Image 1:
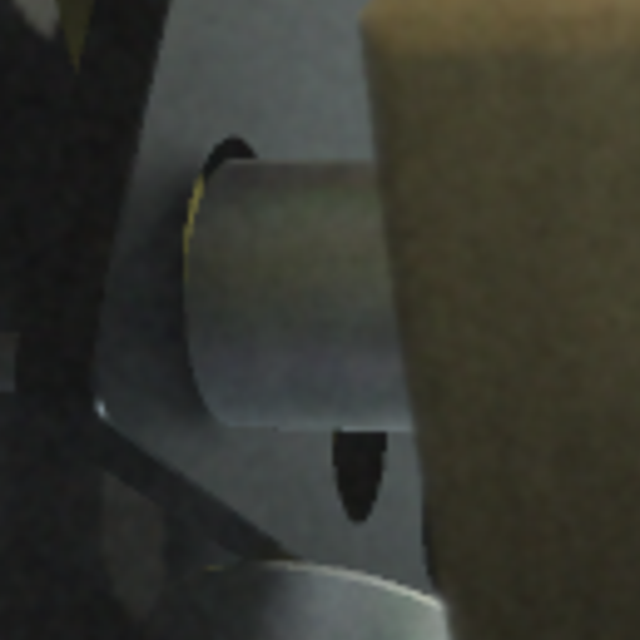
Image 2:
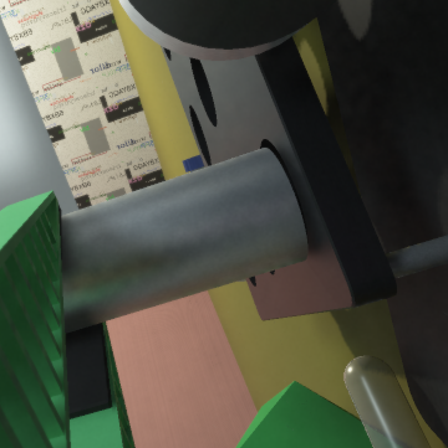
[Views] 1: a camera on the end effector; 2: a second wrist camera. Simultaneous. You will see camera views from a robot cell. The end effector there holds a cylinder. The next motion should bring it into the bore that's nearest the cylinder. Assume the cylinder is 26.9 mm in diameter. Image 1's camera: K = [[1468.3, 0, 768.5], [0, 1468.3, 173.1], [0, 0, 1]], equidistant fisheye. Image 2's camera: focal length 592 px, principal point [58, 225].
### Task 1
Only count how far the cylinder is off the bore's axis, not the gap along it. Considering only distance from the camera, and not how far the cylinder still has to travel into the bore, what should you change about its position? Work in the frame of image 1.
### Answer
Move it farther from the camera
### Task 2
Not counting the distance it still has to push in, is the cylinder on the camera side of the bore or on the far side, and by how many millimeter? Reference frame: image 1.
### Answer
On the camera side, 3 mm.
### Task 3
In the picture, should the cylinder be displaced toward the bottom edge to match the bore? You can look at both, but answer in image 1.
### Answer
No
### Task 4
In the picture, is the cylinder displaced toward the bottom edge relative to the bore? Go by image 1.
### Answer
Yes
